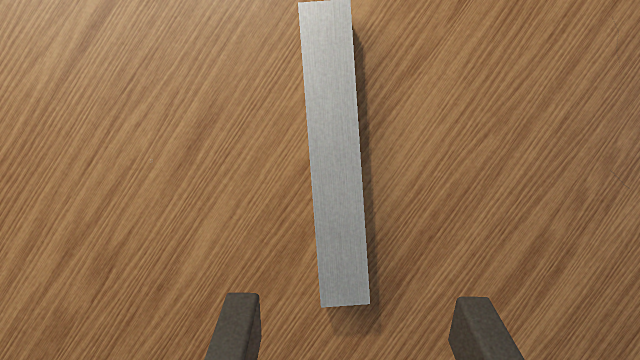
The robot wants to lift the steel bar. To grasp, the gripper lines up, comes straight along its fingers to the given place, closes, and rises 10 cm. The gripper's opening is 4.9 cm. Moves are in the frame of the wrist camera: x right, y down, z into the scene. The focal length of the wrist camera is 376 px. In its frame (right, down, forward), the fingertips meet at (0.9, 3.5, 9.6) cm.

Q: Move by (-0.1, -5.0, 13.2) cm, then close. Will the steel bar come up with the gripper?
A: Yes
